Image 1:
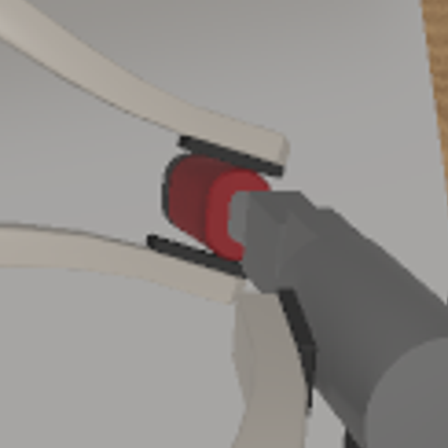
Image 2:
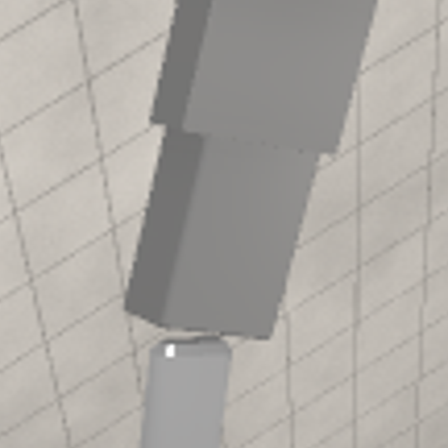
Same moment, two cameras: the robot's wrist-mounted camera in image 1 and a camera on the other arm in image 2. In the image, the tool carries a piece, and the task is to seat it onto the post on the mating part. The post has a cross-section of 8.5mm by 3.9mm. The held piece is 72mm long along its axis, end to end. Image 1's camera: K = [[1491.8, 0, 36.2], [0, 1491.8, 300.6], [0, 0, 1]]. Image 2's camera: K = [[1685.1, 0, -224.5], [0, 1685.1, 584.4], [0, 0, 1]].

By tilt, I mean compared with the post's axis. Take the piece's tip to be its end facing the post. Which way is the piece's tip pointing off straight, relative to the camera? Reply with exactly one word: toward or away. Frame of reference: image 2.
toward
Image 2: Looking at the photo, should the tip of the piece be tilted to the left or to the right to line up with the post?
To the right.
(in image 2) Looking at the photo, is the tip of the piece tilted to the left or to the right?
To the left.
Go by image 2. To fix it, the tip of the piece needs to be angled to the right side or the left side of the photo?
It needs to be angled to the right side.
